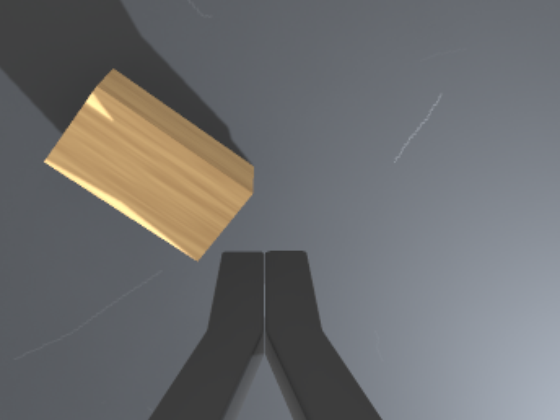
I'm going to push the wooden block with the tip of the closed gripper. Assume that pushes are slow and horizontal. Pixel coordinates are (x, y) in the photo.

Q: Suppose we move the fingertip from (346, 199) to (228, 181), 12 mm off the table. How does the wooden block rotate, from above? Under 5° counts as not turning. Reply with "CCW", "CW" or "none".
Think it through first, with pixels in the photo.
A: In the photo, it goes mostly left.
The center of mass is at (155, 164). Projected to the push's height, it's at (152, 170).
The push's line passes through the center of mass.
Pushing left, through the center of mass, slides it with almost no turn.
Answer: none
